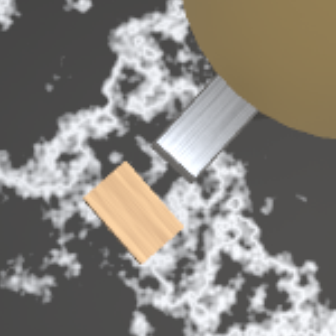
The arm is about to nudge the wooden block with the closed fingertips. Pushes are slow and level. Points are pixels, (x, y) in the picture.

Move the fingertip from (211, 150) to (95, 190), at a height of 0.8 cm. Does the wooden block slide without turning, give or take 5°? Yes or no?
No
